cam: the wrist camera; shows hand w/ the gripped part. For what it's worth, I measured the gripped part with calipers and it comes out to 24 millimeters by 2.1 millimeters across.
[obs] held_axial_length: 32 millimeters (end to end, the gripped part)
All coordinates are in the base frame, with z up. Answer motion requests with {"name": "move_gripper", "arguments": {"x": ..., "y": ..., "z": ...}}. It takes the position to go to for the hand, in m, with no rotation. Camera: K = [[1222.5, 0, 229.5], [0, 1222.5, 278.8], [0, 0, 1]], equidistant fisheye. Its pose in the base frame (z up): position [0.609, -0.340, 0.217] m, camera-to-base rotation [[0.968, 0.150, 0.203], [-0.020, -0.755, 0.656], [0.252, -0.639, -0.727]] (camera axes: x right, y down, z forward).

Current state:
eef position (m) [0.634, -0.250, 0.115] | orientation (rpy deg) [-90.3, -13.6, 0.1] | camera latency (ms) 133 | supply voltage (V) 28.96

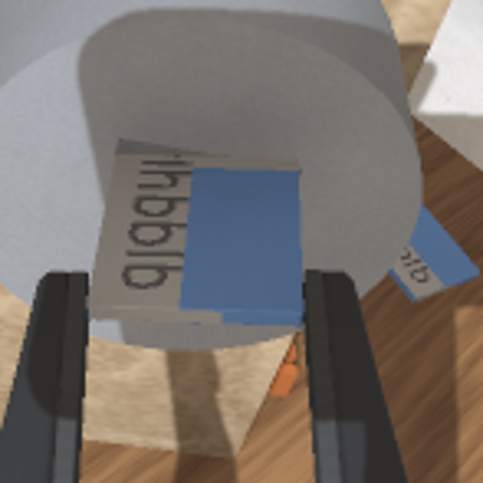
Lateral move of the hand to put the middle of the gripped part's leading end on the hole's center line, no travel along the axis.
{"name": "move_gripper", "arguments": {"x": 0.634, "y": -0.250, "z": 0.114}}

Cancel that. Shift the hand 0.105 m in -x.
{"name": "move_gripper", "arguments": {"x": 0.529, "y": -0.250, "z": 0.115}}
